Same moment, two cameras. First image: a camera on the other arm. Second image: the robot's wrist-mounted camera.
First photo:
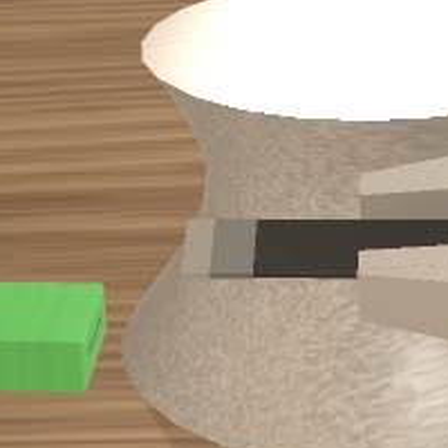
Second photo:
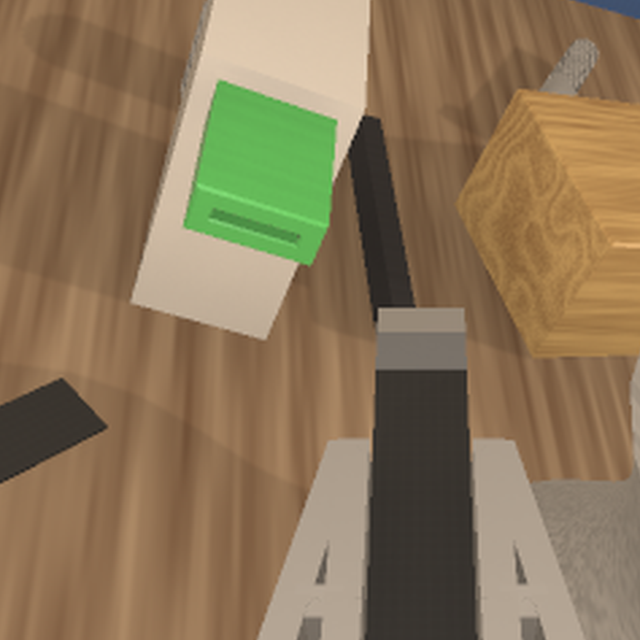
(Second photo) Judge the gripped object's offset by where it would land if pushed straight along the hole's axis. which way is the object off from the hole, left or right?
right
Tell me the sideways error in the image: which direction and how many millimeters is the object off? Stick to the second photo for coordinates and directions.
Right, 21 mm
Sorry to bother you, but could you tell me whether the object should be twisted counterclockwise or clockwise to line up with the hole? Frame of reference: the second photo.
Clockwise
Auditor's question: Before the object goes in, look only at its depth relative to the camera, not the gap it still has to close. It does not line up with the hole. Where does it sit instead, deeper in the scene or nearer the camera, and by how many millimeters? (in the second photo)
Deeper in the scene, 3 mm
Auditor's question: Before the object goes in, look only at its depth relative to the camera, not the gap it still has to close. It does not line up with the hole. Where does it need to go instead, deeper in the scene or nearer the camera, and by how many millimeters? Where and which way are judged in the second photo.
Nearer the camera, 3 mm
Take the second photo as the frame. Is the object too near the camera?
No
